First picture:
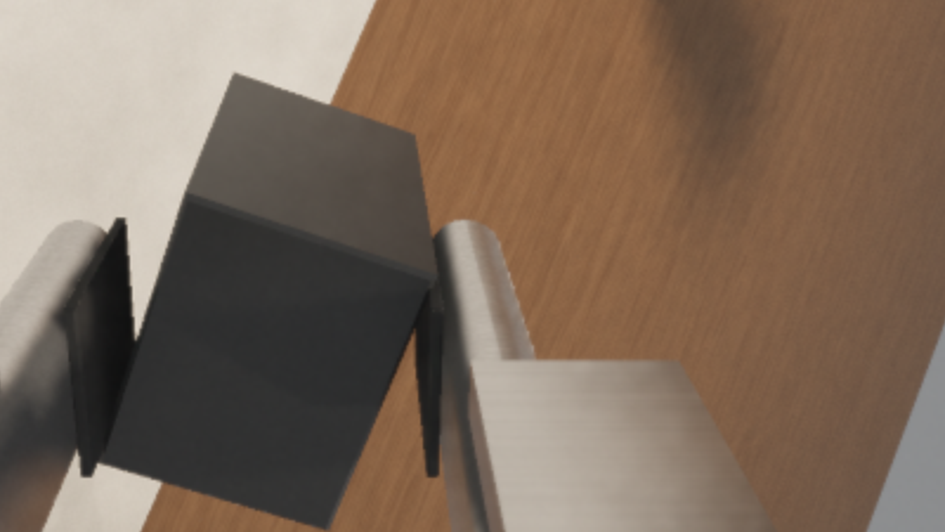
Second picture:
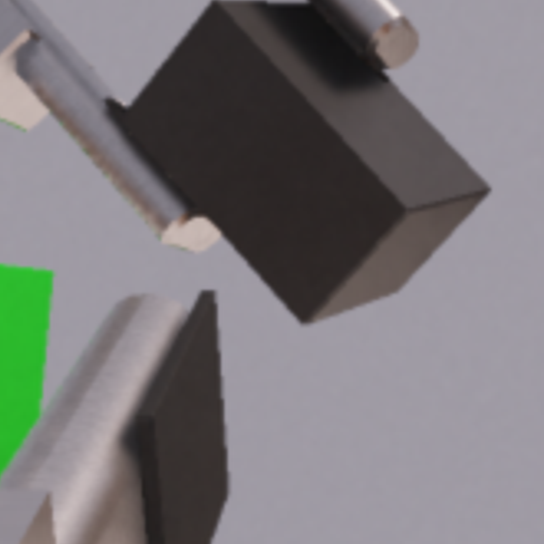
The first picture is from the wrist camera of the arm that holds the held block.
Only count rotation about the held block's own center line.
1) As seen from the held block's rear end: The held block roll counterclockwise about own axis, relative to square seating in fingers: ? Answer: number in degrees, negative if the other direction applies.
-20
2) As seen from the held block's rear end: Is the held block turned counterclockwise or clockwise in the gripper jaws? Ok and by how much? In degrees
Clockwise, 20 degrees
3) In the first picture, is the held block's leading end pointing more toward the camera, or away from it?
Away
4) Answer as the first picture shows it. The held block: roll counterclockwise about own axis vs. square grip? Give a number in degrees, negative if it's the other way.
-20
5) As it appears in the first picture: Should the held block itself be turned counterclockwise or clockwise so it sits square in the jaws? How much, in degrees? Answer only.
Counterclockwise, 20 degrees
